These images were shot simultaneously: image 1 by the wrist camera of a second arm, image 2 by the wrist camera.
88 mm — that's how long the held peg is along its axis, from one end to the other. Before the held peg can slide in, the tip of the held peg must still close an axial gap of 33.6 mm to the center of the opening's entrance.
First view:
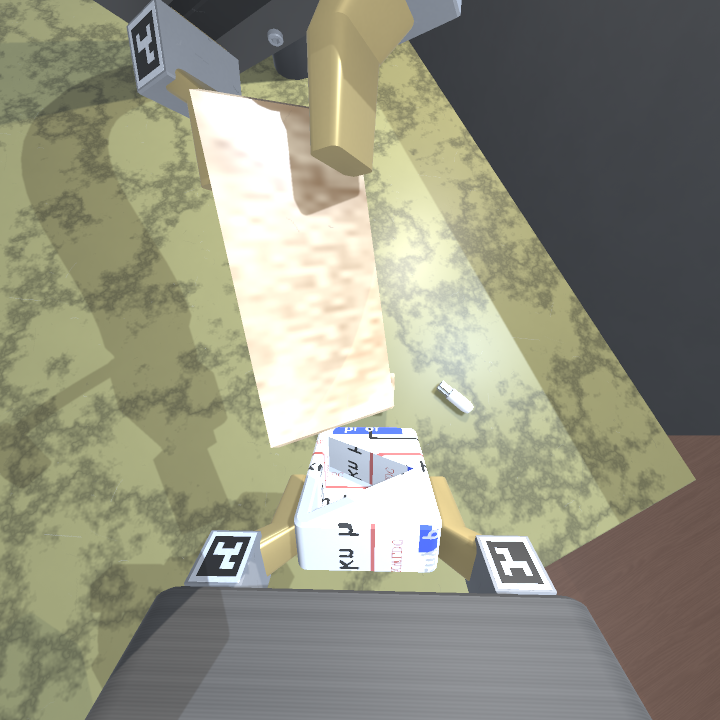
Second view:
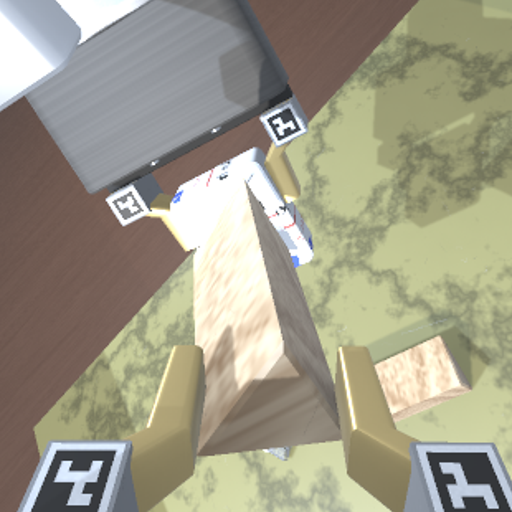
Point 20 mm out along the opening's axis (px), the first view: (351, 425)
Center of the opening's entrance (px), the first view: (351, 465)
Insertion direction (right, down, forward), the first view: [0.01, 0.95, 0.32]
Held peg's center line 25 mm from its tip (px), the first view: (313, 345)
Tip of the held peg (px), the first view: (326, 417)
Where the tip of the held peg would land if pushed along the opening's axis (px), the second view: (248, 192)
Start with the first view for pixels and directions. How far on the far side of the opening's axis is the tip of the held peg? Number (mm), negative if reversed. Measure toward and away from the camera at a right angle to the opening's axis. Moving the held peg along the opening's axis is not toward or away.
-15.9
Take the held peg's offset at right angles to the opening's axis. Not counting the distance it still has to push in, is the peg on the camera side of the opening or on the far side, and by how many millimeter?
On the camera side, 15.9 mm.
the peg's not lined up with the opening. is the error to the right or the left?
to the left
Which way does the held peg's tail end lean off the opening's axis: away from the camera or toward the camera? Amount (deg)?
8 degrees away
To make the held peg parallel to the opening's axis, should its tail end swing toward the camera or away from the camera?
Toward
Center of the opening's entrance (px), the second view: (252, 225)
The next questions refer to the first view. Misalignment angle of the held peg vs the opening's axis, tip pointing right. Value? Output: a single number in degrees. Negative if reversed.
+7
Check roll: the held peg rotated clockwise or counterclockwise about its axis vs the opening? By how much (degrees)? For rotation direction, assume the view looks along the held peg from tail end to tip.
1 degree clockwise
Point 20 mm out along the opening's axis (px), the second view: (249, 247)
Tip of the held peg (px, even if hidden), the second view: (242, 227)
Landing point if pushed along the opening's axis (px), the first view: (330, 495)
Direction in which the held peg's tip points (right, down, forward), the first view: [0.15, 0.97, 0.19]
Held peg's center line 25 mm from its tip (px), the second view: (249, 263)
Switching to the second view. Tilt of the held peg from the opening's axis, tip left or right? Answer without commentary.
Left
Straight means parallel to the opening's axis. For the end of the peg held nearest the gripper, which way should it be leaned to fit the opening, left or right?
left
